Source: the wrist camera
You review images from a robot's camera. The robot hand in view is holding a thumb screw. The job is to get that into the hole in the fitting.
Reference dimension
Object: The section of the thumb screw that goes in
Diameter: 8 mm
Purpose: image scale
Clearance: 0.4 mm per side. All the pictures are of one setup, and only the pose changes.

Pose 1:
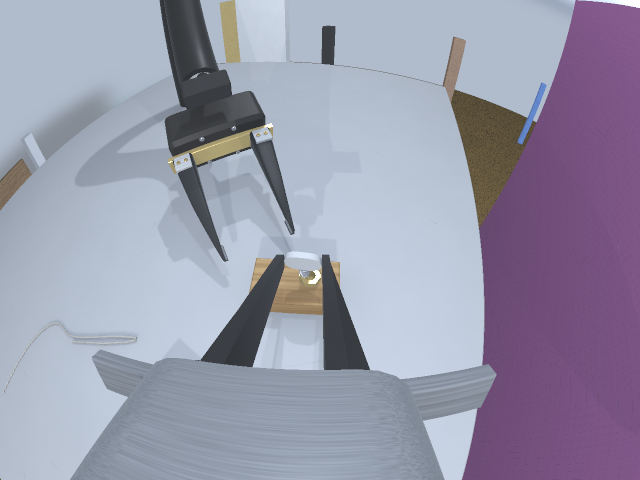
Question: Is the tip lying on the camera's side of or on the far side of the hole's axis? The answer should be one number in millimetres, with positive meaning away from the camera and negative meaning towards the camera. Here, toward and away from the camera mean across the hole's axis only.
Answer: 0.9

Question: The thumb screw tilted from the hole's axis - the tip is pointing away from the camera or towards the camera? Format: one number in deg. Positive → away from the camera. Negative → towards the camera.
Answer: 6
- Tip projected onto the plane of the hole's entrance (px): (304, 274)
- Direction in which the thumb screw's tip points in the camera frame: [0.00, 0.54, 0.84]

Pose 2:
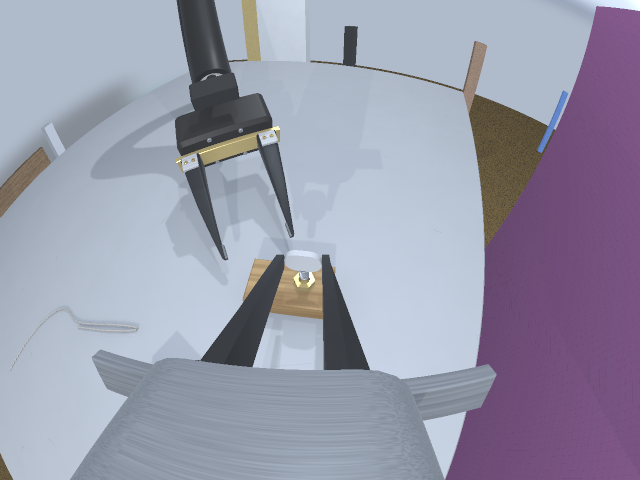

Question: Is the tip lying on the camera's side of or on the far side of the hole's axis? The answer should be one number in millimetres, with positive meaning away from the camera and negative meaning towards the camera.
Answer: -1.4

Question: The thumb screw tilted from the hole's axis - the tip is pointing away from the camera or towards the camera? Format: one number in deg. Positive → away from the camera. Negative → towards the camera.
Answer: -2
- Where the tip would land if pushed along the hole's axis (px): (304, 280)
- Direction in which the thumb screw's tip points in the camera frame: [-0.01, 0.65, 0.76]

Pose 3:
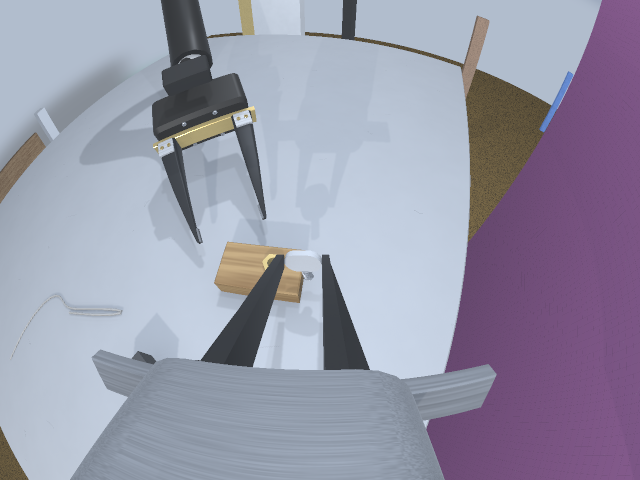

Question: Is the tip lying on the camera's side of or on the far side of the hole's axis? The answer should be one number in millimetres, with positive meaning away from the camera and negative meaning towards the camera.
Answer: -19.3

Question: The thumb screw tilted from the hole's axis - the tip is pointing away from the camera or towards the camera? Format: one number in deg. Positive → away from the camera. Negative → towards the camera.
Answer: -13
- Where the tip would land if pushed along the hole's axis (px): (308, 277)
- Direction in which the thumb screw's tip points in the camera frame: [0.18, 0.67, 0.72]
